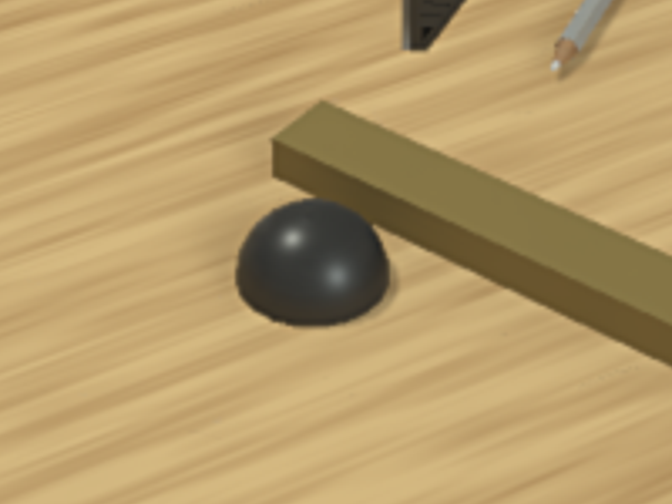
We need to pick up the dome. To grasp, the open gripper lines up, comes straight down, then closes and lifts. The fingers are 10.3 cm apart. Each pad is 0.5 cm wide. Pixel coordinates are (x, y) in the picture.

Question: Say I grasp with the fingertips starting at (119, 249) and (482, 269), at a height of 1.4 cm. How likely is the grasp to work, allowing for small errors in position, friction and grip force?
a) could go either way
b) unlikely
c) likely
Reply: b
